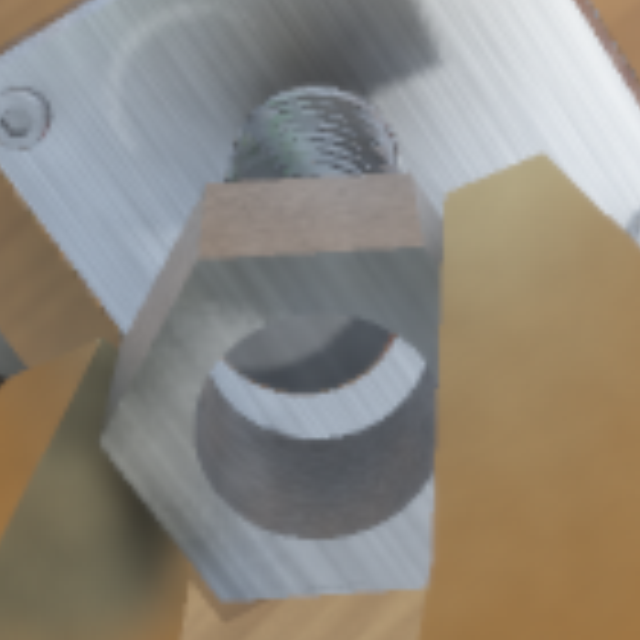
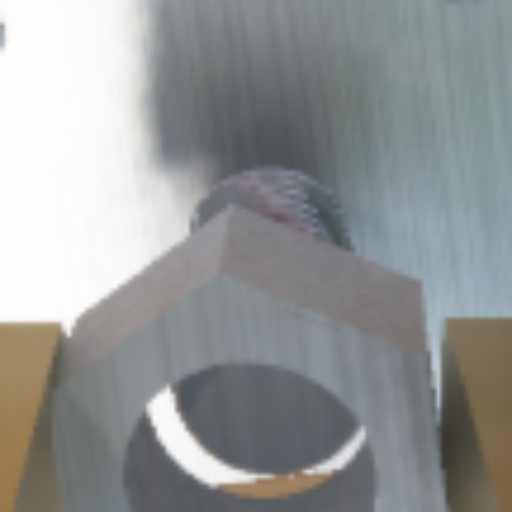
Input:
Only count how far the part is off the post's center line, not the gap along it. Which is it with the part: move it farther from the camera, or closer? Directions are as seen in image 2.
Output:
Move it farther from the camera, 1.1 mm.
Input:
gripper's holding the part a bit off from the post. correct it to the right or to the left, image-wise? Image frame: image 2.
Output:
to the right
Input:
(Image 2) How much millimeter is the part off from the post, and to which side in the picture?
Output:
0.9 mm to the left
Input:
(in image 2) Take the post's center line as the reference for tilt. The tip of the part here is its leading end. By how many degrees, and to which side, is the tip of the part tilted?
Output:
3.4° to the right
